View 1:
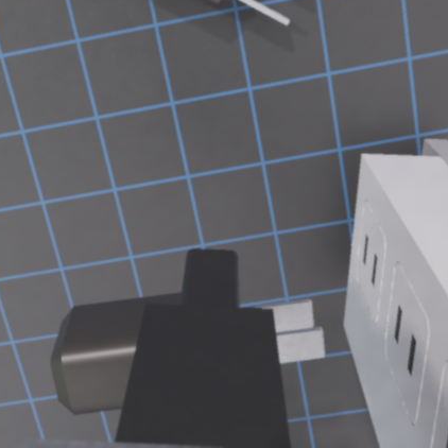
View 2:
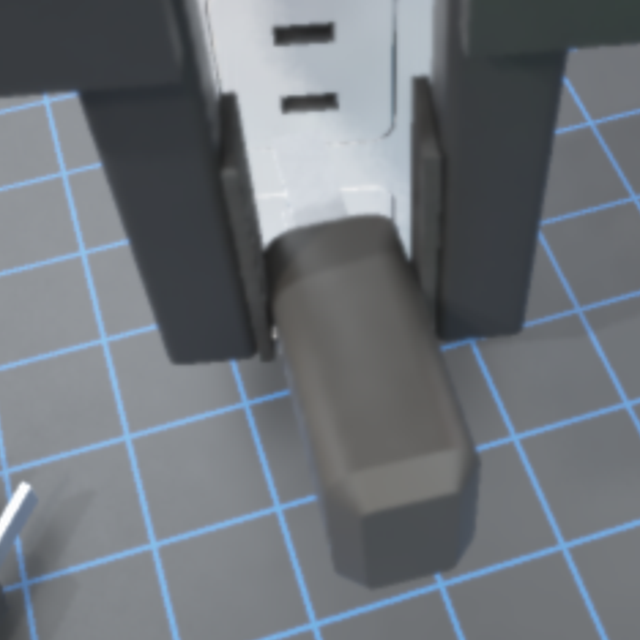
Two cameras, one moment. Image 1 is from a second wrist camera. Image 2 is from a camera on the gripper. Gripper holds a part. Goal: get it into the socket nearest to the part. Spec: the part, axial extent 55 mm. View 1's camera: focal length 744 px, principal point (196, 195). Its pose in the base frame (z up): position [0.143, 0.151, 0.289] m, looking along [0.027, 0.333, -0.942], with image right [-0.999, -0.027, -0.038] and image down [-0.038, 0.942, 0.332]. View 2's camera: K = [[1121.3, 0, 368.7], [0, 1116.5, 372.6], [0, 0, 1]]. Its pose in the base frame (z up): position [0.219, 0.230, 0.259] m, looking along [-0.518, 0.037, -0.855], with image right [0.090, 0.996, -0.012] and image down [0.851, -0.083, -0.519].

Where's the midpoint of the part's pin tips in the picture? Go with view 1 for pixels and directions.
(317, 326)
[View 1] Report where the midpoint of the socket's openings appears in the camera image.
(404, 339)
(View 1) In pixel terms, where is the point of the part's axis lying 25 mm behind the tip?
(200, 341)
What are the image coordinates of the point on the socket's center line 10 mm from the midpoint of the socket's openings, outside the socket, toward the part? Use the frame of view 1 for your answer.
(357, 336)
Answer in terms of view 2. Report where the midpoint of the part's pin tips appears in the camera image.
(300, 172)
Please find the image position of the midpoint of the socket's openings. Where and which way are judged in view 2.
(306, 70)
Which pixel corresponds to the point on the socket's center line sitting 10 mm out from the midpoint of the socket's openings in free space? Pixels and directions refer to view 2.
(311, 123)
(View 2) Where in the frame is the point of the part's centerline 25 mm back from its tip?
(344, 319)
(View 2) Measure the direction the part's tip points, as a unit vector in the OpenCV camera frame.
[-0.24, -0.79, 0.56]
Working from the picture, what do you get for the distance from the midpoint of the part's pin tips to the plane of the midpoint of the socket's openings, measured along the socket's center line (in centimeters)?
1.85
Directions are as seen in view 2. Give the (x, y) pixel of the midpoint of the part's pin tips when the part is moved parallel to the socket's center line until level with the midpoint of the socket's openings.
(292, 71)
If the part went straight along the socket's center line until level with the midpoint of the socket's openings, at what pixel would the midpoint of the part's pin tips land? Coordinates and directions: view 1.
(405, 330)
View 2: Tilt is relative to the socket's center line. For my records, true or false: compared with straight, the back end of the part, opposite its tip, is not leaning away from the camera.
True
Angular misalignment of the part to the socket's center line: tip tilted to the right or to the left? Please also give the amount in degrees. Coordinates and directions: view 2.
9° left
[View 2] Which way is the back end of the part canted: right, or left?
It's canted right.
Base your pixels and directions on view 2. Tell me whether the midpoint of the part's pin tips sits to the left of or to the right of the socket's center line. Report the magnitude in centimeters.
0.20 cm left
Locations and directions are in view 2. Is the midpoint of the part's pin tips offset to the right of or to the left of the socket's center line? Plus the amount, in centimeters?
0.20 cm left
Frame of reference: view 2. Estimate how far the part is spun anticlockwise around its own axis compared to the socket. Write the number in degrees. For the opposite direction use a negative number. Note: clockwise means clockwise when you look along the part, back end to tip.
1
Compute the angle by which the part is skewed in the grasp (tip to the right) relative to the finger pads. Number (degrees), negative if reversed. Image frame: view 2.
-9
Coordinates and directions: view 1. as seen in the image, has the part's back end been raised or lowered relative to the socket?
it's been lowered.
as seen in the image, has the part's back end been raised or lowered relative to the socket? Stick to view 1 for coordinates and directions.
it's been lowered.
